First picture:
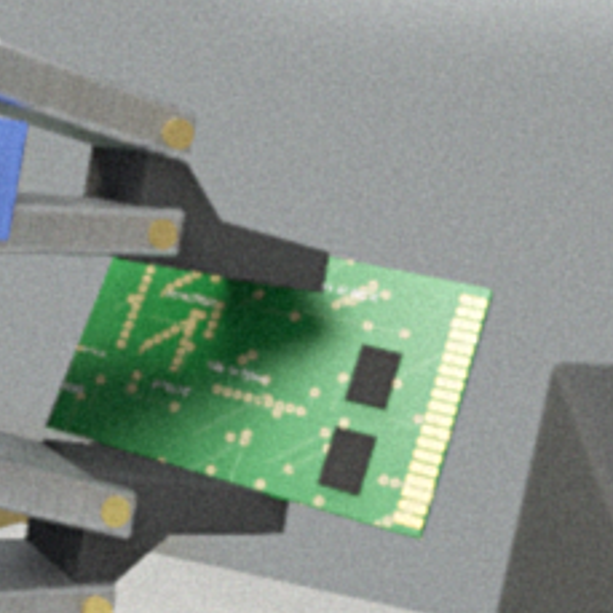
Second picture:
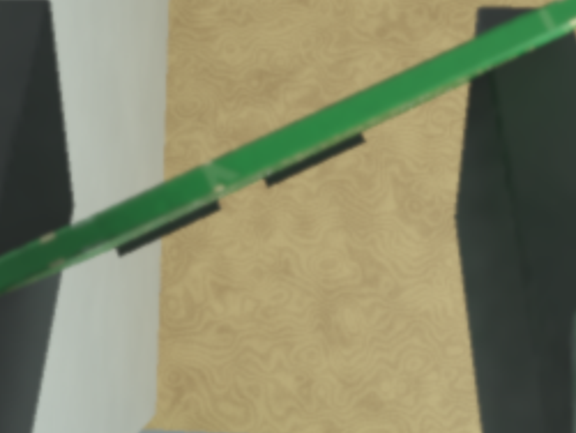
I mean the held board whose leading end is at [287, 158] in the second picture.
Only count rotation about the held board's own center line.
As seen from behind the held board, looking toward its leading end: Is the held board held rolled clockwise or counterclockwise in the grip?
Counterclockwise
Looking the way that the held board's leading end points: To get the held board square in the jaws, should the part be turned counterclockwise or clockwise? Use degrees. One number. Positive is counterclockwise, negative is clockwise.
-26
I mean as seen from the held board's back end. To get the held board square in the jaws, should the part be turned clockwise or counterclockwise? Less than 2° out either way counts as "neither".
Clockwise
